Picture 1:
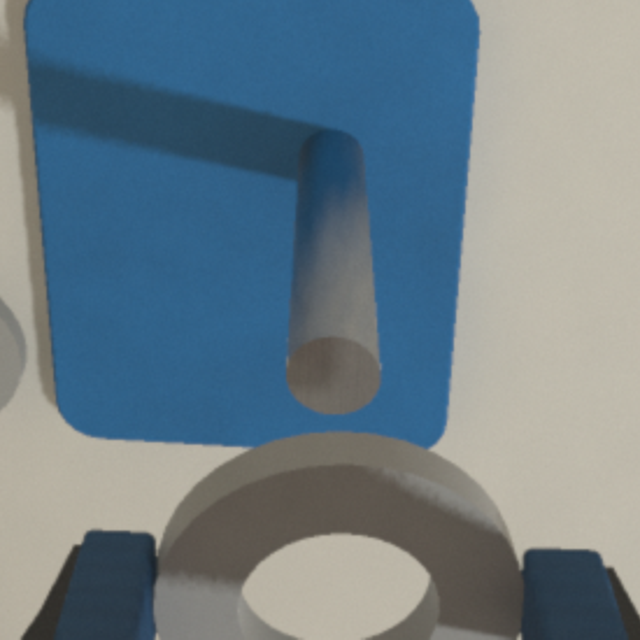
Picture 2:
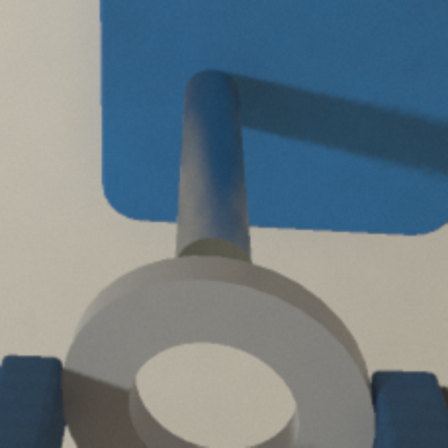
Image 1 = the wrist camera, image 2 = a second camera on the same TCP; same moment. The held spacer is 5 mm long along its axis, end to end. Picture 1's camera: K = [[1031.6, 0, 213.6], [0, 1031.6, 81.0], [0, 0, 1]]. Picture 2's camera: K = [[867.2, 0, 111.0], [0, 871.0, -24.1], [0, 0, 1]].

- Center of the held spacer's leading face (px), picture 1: (333, 572)
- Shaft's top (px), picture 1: (333, 376)
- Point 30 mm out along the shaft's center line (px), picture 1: (334, 574)
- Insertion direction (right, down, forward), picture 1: [0.10, -0.37, 0.93]
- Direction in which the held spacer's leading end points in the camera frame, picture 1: [0.02, -0.37, 0.93]
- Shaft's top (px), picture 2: (213, 271)
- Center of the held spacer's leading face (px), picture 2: (215, 383)
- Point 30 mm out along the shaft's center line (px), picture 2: (215, 433)
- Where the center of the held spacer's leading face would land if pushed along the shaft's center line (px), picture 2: (213, 250)
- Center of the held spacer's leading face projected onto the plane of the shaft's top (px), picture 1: (332, 400)
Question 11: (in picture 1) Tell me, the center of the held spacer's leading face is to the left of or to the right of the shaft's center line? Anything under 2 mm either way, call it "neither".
neither
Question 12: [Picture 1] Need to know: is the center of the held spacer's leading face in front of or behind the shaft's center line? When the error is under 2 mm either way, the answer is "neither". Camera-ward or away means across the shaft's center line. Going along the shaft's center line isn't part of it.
Behind
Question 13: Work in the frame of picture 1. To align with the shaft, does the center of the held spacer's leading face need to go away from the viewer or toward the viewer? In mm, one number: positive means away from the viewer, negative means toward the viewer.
-4
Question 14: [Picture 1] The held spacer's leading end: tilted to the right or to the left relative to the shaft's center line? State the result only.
Left
